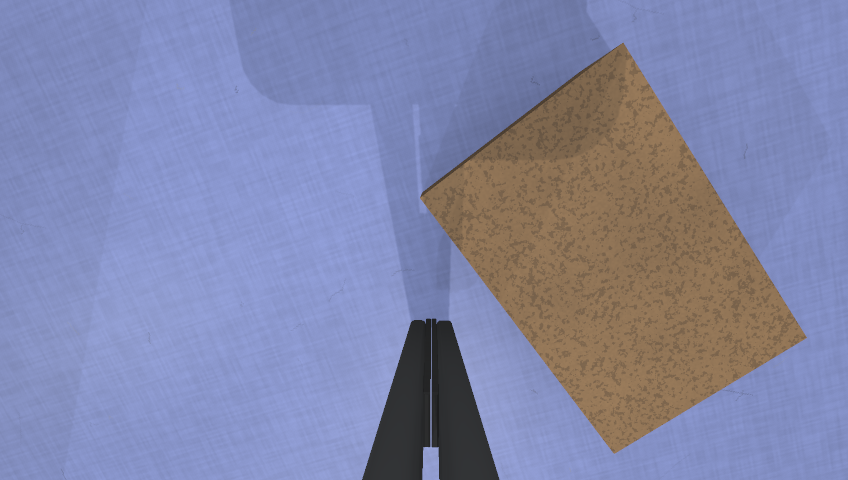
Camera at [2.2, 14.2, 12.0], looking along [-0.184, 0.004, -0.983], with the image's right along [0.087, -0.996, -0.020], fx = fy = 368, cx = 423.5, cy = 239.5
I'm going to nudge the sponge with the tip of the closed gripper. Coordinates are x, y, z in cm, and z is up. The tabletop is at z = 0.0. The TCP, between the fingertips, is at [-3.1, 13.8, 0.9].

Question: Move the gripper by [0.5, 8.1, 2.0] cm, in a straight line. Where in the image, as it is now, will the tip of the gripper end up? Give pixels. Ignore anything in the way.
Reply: [130, 327]

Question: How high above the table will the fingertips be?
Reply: 2.9 cm

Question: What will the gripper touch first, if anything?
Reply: Nothing

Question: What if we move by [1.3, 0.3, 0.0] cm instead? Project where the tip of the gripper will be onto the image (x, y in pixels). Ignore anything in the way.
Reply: [425, 299]
